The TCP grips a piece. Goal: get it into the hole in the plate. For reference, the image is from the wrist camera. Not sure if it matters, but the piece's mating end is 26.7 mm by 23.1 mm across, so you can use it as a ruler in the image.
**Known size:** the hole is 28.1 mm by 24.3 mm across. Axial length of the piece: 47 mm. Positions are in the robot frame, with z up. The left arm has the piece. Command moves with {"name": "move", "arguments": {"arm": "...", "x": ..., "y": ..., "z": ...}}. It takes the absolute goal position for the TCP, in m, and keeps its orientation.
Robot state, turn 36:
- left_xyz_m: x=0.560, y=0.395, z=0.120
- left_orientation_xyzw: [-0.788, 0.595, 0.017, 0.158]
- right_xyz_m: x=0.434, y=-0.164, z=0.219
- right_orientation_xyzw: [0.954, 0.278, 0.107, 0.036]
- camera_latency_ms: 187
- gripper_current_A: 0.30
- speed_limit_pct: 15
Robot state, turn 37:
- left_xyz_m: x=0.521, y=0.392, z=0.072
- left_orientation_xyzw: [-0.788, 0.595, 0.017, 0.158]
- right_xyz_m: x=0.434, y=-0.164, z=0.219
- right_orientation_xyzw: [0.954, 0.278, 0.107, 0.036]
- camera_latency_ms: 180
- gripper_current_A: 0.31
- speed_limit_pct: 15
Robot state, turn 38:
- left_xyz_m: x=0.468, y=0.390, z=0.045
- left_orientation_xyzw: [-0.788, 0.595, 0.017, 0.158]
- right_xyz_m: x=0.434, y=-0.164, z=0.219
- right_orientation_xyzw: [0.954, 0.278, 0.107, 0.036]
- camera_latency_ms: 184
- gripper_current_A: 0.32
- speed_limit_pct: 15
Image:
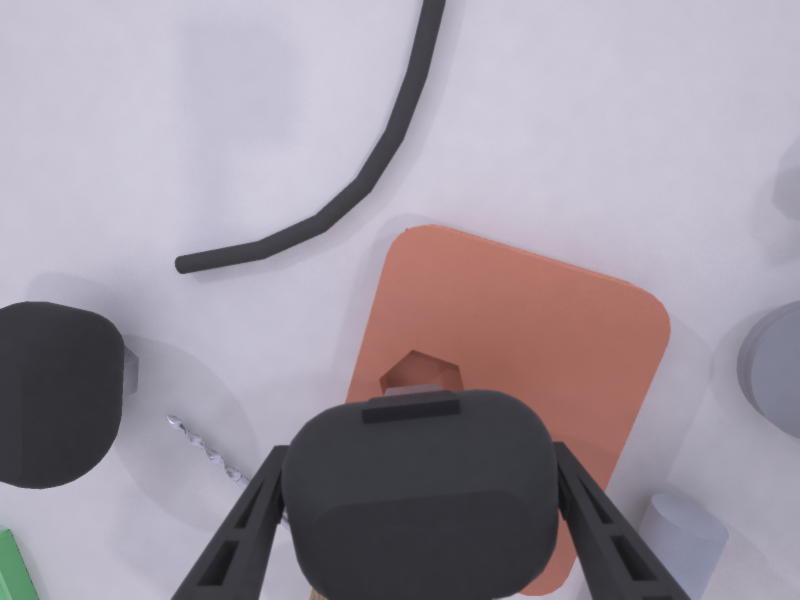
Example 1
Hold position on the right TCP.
{"name": "move", "arguments": {"arm": "right", "x": 0.434, "y": -0.164, "z": 0.219}}
